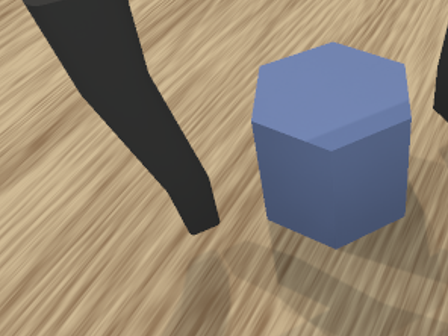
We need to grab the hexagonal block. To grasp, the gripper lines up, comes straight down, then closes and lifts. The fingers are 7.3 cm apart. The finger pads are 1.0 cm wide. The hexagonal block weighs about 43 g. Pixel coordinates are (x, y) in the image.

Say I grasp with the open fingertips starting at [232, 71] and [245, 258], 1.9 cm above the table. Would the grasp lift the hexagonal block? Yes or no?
No
